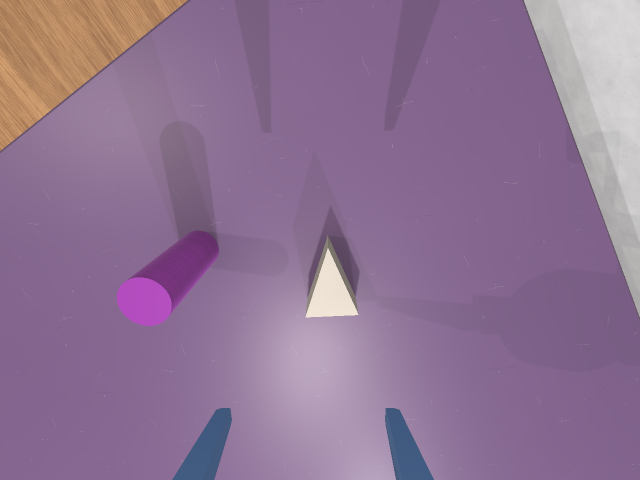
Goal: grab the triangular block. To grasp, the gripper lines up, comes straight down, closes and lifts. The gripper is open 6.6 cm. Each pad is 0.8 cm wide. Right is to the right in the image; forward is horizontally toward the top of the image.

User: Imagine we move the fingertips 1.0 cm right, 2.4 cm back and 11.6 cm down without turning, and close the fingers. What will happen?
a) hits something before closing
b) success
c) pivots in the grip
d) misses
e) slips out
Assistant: d

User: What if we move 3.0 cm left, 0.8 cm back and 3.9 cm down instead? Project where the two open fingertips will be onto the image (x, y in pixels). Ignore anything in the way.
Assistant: [196, 367] and [316, 366]

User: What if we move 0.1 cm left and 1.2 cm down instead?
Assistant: [235, 392] and [377, 392]

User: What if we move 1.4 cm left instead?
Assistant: [198, 413] and [351, 413]
